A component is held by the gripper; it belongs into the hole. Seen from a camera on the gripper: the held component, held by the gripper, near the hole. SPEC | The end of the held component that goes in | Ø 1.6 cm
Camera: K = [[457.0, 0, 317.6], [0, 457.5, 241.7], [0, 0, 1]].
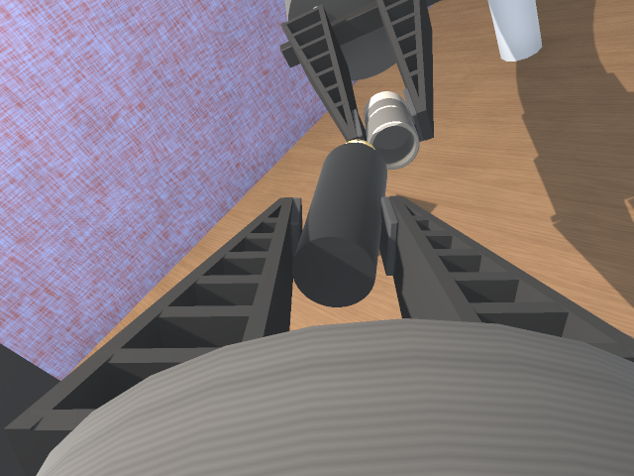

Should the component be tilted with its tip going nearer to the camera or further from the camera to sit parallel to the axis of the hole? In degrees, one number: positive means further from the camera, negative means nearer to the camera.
-6
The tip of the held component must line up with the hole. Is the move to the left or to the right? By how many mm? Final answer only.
right, 14.7 mm
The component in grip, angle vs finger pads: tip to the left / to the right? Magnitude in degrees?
right, 8 deg
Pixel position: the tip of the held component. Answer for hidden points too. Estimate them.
(357, 158)
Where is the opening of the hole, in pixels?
(393, 146)
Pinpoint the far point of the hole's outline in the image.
(396, 166)
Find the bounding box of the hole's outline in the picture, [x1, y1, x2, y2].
[372, 125, 415, 166]
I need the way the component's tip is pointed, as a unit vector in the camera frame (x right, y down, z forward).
[0.15, -0.49, 0.86]
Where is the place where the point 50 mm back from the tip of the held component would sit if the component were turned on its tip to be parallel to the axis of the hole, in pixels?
(363, 228)
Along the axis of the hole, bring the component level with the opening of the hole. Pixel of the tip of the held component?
(356, 148)
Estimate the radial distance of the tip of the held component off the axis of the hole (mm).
14.9 mm
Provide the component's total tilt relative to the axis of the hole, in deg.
8 deg
